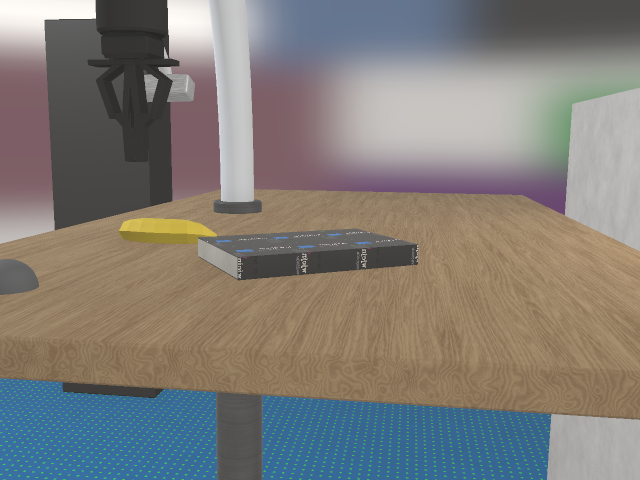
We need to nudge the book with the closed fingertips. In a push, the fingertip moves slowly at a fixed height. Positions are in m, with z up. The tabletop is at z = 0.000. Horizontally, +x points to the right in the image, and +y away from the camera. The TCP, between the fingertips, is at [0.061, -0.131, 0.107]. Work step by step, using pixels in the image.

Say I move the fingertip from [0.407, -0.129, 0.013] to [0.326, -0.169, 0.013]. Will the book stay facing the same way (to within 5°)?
Center of mass: [305, 250]
Path: [447, 249] to [378, 254]
Looking along the push, its line passes 0.061 m left of the center of mass.
Pushing on the left turns it clockwise.
Answer: No.
